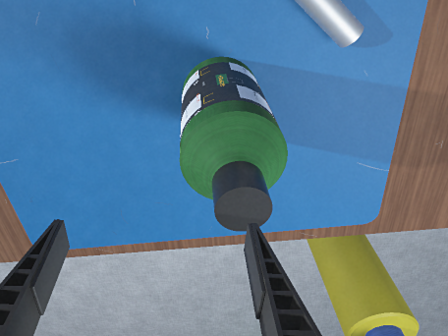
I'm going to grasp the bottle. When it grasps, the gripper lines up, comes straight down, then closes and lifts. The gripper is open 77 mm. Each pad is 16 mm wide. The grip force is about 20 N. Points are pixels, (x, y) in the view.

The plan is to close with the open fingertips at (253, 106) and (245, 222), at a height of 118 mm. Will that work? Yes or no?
Yes
